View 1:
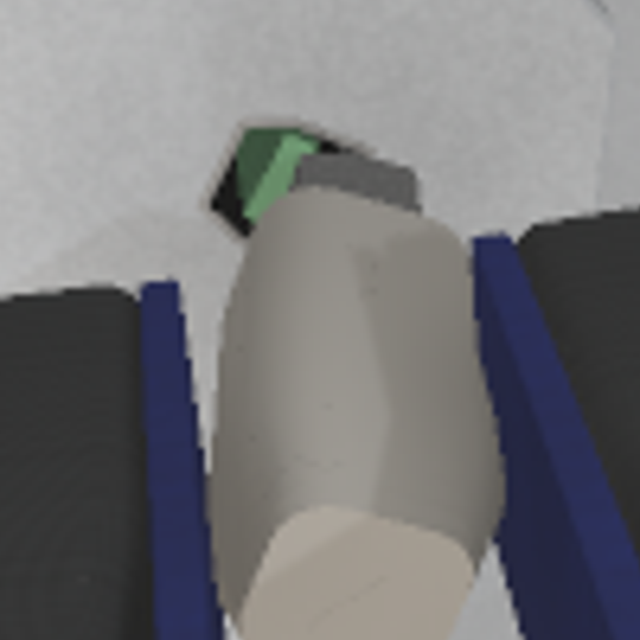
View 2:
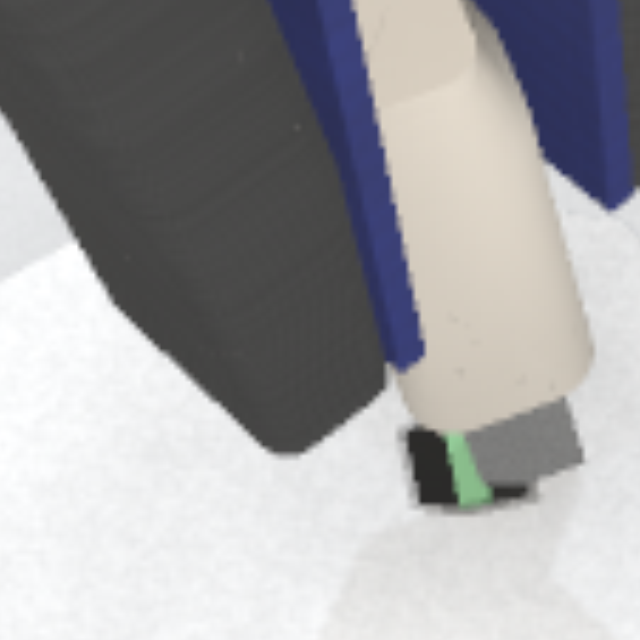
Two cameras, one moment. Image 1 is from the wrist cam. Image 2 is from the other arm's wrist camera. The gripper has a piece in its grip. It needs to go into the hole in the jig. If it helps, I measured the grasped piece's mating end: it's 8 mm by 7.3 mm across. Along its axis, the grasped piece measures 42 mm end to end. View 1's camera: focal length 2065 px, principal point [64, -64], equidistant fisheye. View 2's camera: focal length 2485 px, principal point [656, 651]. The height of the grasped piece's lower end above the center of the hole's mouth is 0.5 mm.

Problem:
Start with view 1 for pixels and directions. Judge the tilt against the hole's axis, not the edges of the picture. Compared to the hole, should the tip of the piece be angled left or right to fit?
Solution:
Left.

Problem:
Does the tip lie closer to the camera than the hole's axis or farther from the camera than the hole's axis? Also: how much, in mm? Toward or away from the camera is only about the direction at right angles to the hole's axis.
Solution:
2.0 mm farther

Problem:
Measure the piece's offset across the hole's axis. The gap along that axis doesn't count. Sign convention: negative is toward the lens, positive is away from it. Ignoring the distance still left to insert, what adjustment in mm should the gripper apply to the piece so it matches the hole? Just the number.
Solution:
-2.0

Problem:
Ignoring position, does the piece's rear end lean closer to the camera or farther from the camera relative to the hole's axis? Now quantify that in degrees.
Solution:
3.6° closer

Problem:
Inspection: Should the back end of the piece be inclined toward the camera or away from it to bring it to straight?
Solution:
The back end should be inclined 3.6° away from the camera.

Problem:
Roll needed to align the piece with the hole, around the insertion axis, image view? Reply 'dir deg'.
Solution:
cw 7.0

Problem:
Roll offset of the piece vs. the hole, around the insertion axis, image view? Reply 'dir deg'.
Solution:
ccw 7.0
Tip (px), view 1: [341, 207]
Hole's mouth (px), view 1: [281, 187]
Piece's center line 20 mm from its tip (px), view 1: [347, 363]
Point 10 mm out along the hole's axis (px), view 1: [294, 265]
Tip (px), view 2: [520, 437]
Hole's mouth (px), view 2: [465, 457]
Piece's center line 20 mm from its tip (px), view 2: [462, 271]
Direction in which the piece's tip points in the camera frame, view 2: [0.13, 0.45, 0.89]
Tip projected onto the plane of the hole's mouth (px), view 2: [520, 441]
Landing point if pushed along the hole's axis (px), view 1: [340, 203]

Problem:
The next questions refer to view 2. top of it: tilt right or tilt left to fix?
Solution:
right
